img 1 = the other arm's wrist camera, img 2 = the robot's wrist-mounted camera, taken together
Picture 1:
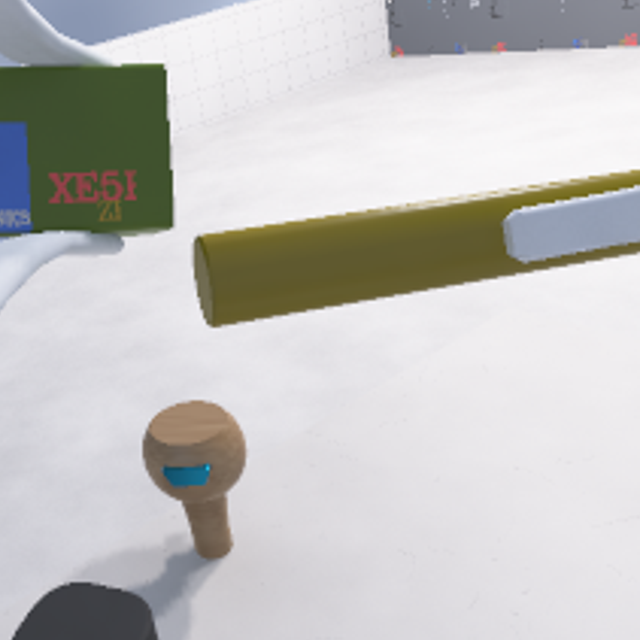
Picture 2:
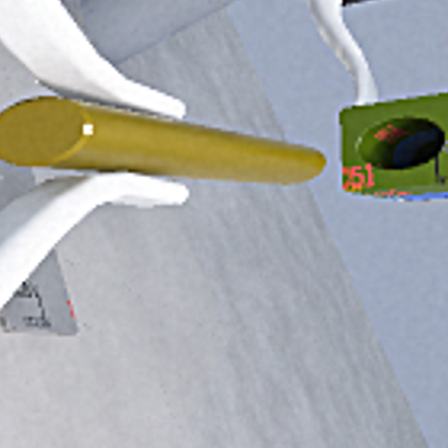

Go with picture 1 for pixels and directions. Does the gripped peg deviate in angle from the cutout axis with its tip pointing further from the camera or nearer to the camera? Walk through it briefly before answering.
Tip at [202, 282]
50 mm back along its center line: [477, 237]
If it were straight, that would be at [490, 265]
The difference has a component of 10.5 px further from the camera
At about 3.7 px/mm, that's 10.5 / 3.7 = 2.8 mm
Its rear end leans asin(2.8 / 50) = 3° that way, so its tip points nearer to the camera
=> Nearer
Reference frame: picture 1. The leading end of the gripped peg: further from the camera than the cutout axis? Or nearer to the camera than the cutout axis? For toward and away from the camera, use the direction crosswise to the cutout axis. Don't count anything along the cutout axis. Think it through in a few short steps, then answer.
Picture 1: tip at [202, 282], cutout at [157, 154]
Picture 2: tip at [290, 165], cutout at [399, 143]
Let g be the gap along the axis, d the offset away from picture 1's camera, and s the offset downward in picture 1
s ≈ 20.4 mm
In picture 1 it looks 6.6 mm out along the axis: 0.97 g - 0.23 d + 0.02 s = 6.6
In picture 2 it looks 10.6 mm across the axis (down is positive): 0.88 d + 0.47 s = 10.6
Solving: g = 6.7 mm, d = 1.2 mm
=> Further
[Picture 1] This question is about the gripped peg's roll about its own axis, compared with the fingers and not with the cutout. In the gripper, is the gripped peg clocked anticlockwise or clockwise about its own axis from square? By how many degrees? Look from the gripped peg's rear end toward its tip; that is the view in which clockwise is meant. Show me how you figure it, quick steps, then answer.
Across its tip, its midline runs from [195, 239] to [208, 324]
Square in the fingers, that would run from [195, 239] to [208, 324]
So it's rolled about 0°
=> 0°
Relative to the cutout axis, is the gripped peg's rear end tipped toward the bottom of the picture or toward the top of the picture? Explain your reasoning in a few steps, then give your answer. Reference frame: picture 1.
Tip at [202, 282]
50 mm back along its center line: [477, 237]
If it were straight, that would be at [490, 265]
The difference has a component of 27.6 px toward the top of the picture
At about 5.89 px/mm, that's 27.6 / 5.89 = 4.7 mm
Its rear end leans asin(4.7 / 50) = 5° that way, so its tip points toward the bottom of the picture
=> Up
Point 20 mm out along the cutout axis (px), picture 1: [280, 150]
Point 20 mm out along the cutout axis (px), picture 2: [361, 131]
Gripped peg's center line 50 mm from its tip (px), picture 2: [176, 150]
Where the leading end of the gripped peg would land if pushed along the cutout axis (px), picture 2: [305, 167]
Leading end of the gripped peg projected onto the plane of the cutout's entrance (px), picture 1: [161, 284]
